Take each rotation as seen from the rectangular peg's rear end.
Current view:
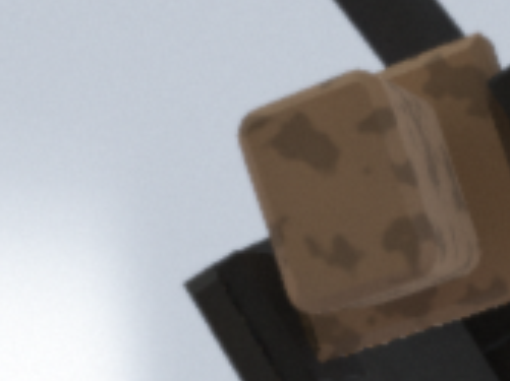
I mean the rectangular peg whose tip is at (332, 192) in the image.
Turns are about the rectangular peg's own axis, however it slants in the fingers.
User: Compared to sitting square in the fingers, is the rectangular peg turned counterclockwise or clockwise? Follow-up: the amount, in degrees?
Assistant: 14° counterclockwise

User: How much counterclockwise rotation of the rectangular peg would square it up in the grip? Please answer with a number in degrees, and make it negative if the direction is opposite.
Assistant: -14
